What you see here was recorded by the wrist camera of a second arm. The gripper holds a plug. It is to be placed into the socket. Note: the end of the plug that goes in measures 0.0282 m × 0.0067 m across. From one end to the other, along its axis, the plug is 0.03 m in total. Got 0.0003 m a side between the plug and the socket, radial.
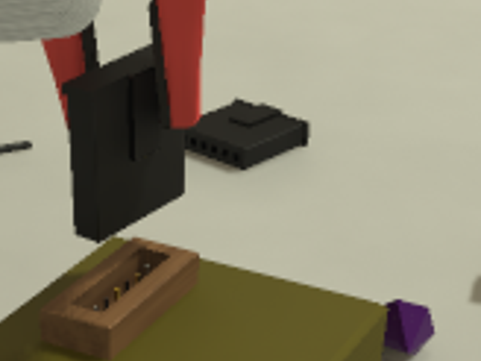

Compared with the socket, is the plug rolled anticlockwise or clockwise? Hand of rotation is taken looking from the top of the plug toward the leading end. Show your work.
Across its leading end, its midline runs from x=117, y=210 to x=143, y=218
Matched to the socket, that would run from x=116, y=211 to x=145, y=217
So it's rolled about 9° clockwise
Answer: Clockwise
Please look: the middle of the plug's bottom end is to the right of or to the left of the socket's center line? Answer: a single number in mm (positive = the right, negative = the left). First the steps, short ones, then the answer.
Leading end at x=130, y=214, socket at x=122, y=278
Gap along the axis ≈ 10.4 mm
Pushed straight in, it lands at x=130, y=262
Its miss has a component of 8.7 px to the right
Scale that way ≈ 4.85 px/mm
Offset = 8.7 / 4.85 = 1.8 mm
Answer: 1.8
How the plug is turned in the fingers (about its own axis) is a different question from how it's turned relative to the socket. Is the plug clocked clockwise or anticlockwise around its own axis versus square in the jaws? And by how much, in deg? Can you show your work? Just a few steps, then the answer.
Across its leading end, its midline runs from x=117, y=210 to x=143, y=218
Square in the fingers, that would run from x=114, y=213 to x=147, y=215
So it's rolled about 29° clockwise
Answer: 29° clockwise
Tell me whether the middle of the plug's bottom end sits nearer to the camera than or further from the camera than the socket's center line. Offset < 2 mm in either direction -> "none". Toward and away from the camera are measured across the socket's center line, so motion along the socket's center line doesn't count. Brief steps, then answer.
Leading end at x=130, y=214, socket at x=122, y=278
Gap along the axis ≈ 10.4 mm
Pushed straight in, it lands at x=130, y=262
Its miss has a component of 16.6 px further from the camera
Scale that way ≈ 2.23 px/mm
Offset = 16.6 / 2.23 = 7.4 mm
Answer: Further
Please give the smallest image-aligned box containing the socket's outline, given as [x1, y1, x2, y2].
[69, 247, 171, 312]
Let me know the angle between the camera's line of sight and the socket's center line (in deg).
63
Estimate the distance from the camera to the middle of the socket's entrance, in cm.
27.0 cm
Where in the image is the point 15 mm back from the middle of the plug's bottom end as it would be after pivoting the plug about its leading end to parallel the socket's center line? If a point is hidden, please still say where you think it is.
x=130, y=141
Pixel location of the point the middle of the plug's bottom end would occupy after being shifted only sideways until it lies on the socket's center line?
x=121, y=230
